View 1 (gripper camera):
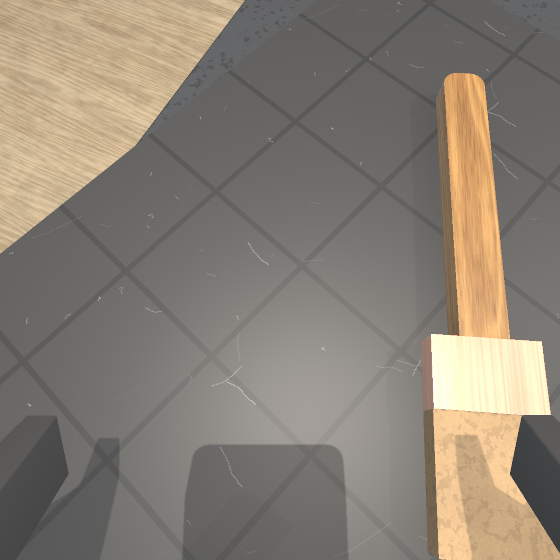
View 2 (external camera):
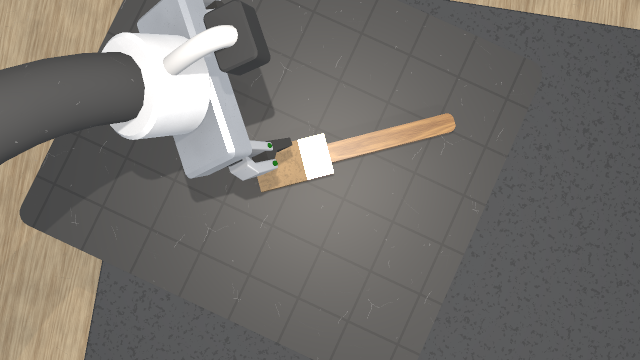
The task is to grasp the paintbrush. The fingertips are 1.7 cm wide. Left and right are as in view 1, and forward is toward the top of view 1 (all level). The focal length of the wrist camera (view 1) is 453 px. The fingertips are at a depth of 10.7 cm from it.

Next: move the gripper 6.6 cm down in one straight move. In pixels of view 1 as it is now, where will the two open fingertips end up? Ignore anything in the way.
[145, 446] and [431, 446]

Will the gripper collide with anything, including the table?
Yes.
